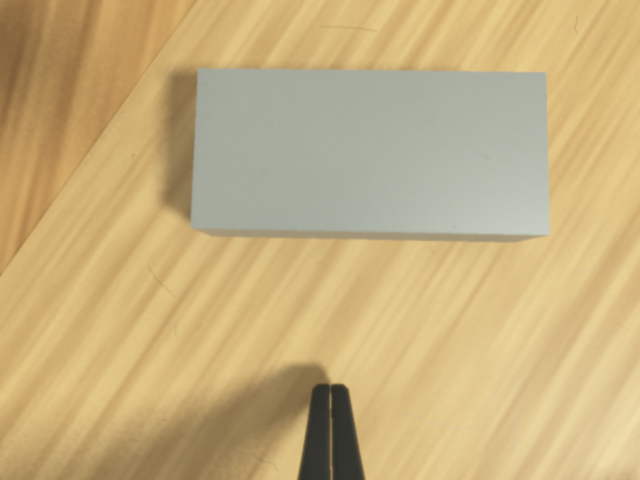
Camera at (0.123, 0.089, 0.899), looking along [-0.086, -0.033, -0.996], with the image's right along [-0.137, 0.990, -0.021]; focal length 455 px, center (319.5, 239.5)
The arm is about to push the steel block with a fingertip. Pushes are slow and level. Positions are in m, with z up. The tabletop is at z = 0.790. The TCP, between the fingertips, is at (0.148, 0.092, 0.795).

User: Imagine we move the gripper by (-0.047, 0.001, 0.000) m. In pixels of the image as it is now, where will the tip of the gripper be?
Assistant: (360, 184)

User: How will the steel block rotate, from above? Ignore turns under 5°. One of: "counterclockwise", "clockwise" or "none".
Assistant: none
